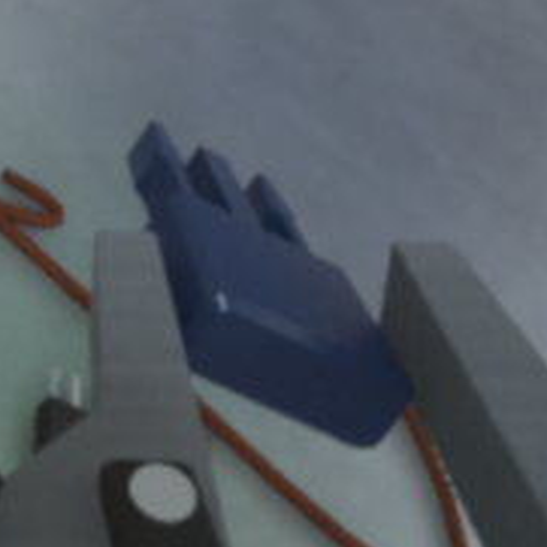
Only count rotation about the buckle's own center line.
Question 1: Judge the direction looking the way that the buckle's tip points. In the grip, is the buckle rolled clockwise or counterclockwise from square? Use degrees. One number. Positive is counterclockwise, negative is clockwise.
-28
